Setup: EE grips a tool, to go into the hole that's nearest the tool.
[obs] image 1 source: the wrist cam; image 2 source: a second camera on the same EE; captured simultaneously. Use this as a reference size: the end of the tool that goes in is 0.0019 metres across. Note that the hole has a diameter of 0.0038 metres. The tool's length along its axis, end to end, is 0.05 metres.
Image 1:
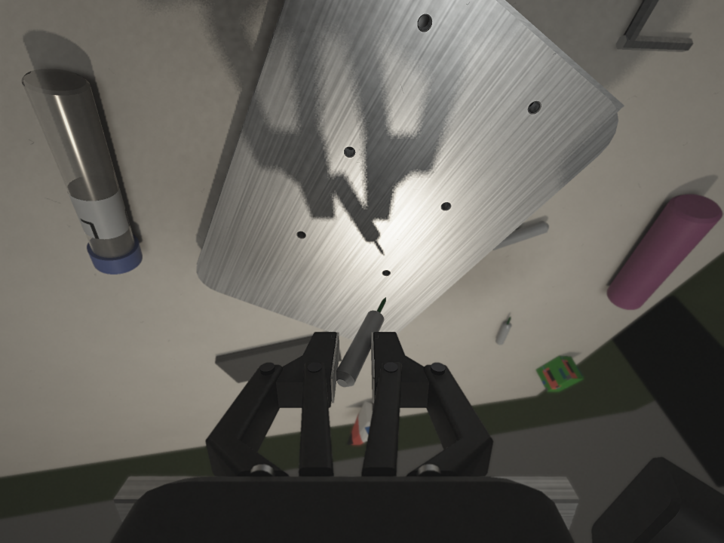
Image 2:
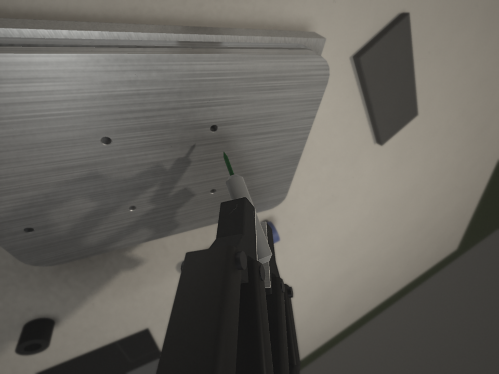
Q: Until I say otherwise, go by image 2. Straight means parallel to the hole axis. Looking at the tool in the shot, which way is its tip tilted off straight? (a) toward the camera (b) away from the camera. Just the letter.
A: a
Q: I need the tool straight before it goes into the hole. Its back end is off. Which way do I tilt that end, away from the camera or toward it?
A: Toward the camera.
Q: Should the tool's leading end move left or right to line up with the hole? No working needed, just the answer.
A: Right
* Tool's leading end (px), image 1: (385, 297)
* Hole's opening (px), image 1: (386, 273)
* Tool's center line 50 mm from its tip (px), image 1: (342, 382)
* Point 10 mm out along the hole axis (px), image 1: (386, 287)
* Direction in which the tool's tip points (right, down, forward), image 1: [0.35, -0.52, 0.78]
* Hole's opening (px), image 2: (214, 128)
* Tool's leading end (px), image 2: (223, 151)
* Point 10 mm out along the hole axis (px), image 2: (220, 140)
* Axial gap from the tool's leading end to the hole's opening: 17.0 mm
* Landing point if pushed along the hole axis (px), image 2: (213, 130)
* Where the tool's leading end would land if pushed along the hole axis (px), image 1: (385, 271)
